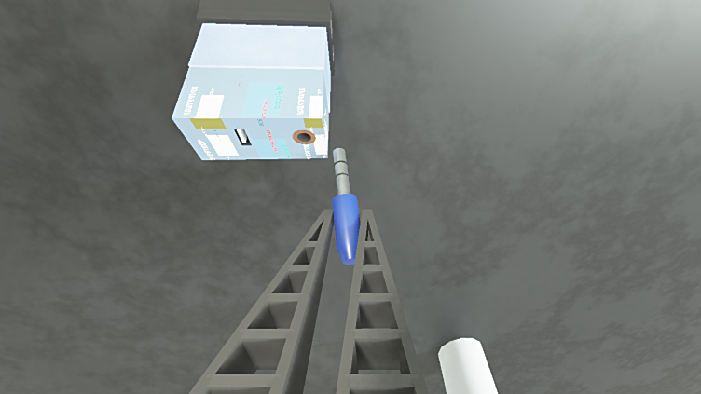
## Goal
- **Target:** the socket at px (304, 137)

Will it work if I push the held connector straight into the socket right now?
Not yet. Swing the held connector's back end 5 degrees left, pivoting on its leading end. Shift the held connector 17.6 mm left and 5.5 mm to the near side. Then slide it straight in.
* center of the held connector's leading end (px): [338, 150]
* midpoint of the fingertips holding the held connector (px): [348, 213]
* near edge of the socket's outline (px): [304, 132]
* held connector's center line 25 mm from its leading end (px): [343, 191]
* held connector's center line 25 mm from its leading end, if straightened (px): [338, 191]
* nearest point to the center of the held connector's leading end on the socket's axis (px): [303, 141]
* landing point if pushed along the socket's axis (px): [338, 146]
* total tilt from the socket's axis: 5 degrees
